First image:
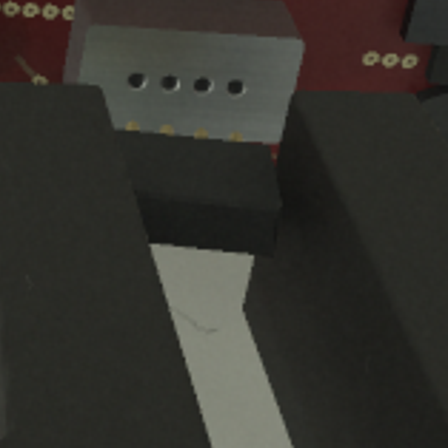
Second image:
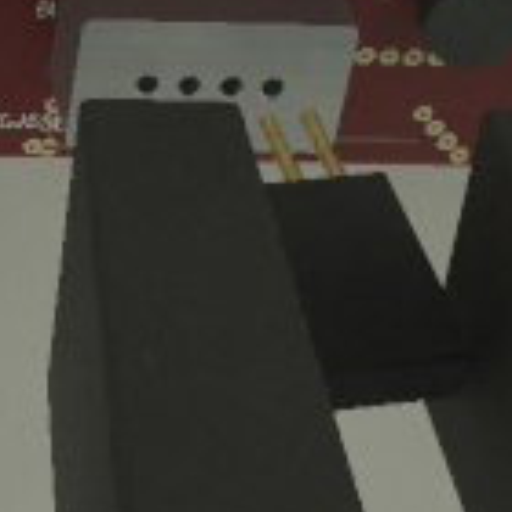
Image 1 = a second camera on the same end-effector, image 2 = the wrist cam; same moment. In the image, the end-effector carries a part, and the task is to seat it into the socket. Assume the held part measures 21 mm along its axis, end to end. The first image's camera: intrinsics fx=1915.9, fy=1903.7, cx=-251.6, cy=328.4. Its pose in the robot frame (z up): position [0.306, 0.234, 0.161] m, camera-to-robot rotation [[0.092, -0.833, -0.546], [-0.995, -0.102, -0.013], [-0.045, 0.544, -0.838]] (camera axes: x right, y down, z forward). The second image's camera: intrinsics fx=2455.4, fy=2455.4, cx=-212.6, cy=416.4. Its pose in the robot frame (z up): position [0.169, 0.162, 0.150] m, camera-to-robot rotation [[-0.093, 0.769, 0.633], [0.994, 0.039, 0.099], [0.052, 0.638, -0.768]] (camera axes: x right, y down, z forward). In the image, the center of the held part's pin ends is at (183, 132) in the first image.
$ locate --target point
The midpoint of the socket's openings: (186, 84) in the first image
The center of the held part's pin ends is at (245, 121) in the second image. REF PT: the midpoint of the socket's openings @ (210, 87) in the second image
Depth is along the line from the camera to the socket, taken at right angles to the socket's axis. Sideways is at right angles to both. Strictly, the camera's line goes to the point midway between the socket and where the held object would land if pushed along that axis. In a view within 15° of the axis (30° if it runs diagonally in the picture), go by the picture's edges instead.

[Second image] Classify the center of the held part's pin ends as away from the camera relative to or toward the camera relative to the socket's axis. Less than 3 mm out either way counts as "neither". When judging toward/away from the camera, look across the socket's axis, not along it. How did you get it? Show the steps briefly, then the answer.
The second image: tip at (245, 121), socket at (210, 87)
The first image: tip at (183, 132), socket at (186, 84)
Let g be the gap along the axis, d the offset away from the second image's camera, and s the offset to the right in the second image
s ≈ 1.3 mm
In the second image it looks 2.5 mm out along the axis: 0.56 g + 0.83 d - 0.01 s = 2.5
In the first image it looks 3.3 mm out along the axis: 0.46 g - 0.89 d - 0.01 s = 3.3
Solving: g = 5.7 mm, d = -0.8 mm
So: neither
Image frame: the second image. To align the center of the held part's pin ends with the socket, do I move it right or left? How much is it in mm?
Left, 1.3 mm
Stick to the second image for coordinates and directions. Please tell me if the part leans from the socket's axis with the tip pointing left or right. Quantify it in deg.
Left, 4°
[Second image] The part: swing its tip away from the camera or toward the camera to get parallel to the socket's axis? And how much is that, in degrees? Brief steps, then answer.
If it were straight, the part would be seen about 35° from end-on
It's seen about 48° from end-on
Its rear end leans 48 - 35 = 13° away from the camera, so its tip points toward the camera
So: Away, 13°
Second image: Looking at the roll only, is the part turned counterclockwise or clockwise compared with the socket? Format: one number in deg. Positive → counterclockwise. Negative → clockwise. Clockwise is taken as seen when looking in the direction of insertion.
1
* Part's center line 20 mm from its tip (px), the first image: (190, 220)
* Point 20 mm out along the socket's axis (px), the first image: (229, 212)
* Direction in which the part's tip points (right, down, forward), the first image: [0.19, -0.38, 0.91]
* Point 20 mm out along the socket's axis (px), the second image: (279, 288)
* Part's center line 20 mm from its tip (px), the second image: (363, 379)
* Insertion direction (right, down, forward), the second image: [-0.05, -0.64, 0.77]
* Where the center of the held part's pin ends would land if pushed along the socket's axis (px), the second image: (226, 69)
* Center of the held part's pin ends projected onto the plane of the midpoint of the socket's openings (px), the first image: (173, 99)
